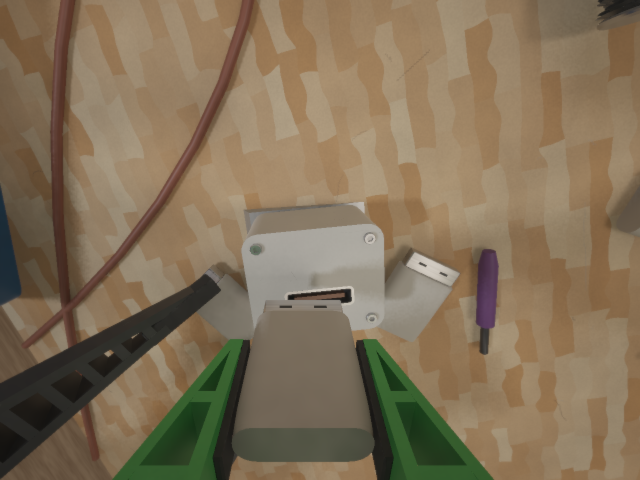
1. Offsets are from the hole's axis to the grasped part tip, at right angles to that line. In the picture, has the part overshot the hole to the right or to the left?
It has overshot to the left.
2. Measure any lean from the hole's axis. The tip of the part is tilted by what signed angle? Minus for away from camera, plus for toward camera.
+4.8°
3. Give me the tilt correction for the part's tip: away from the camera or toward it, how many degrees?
Away from the camera, 4.8°
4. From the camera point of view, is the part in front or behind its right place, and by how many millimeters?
In front, 7 mm
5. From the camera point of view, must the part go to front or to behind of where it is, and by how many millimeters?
To behind, 7 mm
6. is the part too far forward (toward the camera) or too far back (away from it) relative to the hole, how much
too far forward, 7 mm
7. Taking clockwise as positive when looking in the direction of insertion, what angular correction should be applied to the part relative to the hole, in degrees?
-5.1°
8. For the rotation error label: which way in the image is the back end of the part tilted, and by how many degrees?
Left, 2.9°
